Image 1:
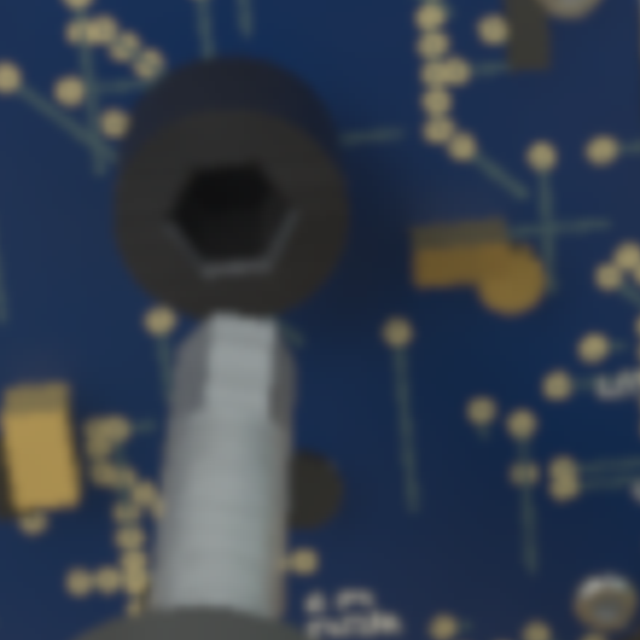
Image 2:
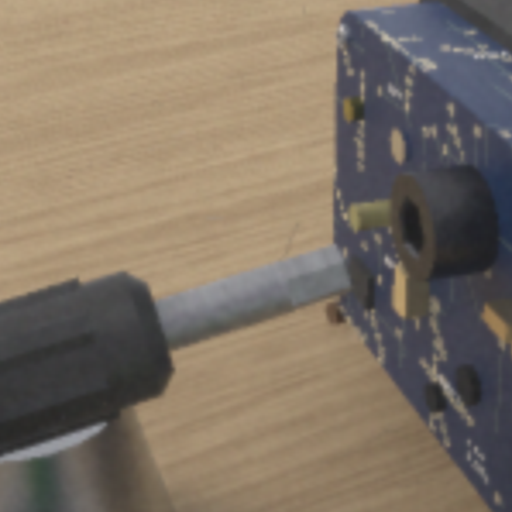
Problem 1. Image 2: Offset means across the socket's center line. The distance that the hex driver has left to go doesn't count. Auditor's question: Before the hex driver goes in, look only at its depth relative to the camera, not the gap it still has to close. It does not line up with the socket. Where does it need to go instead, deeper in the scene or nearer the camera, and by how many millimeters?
Nearer the camera, 2.8 mm
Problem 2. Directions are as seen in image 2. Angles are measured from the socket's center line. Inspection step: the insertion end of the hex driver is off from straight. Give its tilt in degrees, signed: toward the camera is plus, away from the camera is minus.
11°
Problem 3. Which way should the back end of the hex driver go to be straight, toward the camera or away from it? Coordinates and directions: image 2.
Toward the camera, by 11°.
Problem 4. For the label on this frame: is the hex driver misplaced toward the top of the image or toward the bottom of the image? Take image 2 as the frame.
Bottom
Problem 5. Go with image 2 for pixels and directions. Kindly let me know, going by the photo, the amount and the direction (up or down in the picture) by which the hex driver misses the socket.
Down, 4.5 mm
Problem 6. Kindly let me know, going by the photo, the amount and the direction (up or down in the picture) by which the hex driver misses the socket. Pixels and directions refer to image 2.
Down, 4.5 mm
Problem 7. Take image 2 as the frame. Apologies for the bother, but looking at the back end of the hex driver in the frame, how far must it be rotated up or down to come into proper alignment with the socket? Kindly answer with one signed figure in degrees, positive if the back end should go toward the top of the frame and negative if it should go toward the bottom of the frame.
+9°
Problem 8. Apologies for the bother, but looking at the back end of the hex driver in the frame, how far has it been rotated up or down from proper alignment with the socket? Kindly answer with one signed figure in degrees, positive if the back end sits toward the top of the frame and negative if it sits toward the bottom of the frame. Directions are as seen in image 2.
-9°
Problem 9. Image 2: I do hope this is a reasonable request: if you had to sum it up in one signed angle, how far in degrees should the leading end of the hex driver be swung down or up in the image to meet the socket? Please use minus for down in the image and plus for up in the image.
-9°
